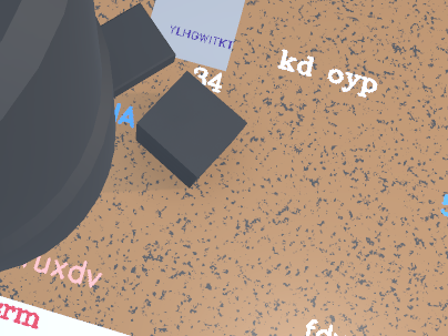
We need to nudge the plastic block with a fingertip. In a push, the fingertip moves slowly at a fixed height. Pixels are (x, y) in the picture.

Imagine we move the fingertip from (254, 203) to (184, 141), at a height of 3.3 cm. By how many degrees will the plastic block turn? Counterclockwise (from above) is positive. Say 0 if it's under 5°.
-23
